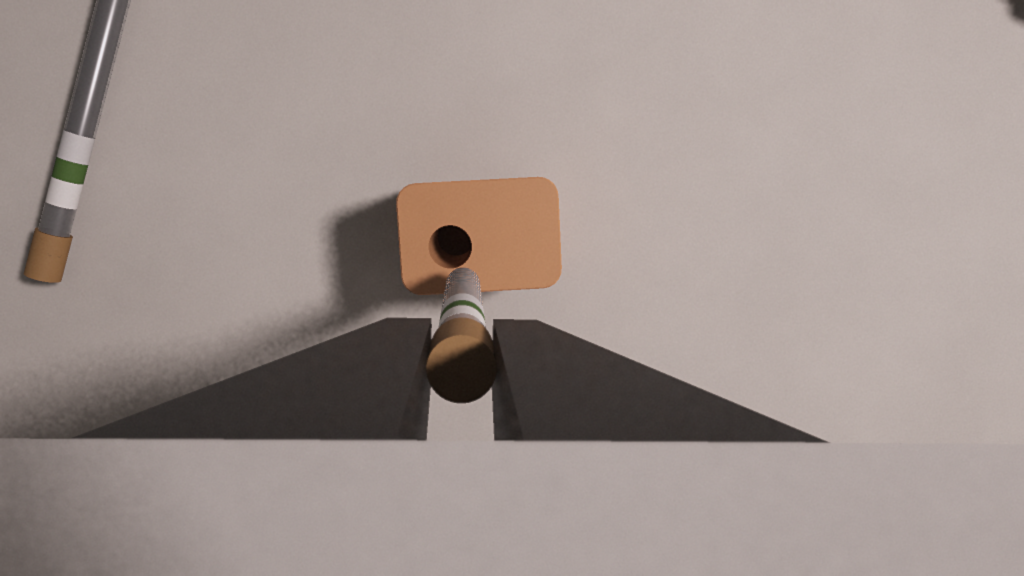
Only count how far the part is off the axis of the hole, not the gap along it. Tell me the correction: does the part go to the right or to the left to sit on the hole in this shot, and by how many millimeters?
To the left, 3.6 millimeters
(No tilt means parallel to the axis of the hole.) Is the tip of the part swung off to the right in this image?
No.
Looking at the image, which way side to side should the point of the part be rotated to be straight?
Right
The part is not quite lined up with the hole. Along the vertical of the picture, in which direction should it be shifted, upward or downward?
Upward
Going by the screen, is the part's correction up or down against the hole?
The correction is up on the screen.
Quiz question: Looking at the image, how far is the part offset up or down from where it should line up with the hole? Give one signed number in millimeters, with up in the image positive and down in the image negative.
-8.6 mm
